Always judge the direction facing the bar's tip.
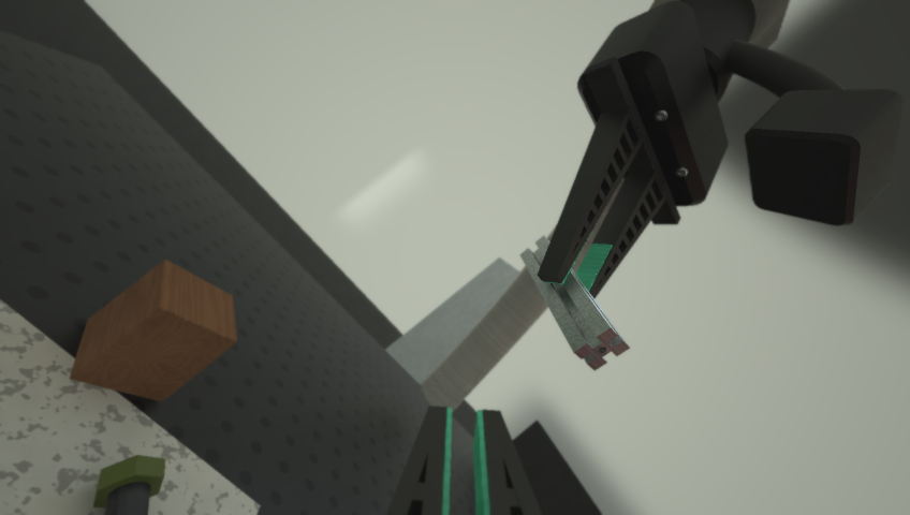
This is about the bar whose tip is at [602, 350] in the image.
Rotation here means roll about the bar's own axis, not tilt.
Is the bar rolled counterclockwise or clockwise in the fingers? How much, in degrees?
counterclockwise, 6 degrees
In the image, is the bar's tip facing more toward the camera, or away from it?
toward
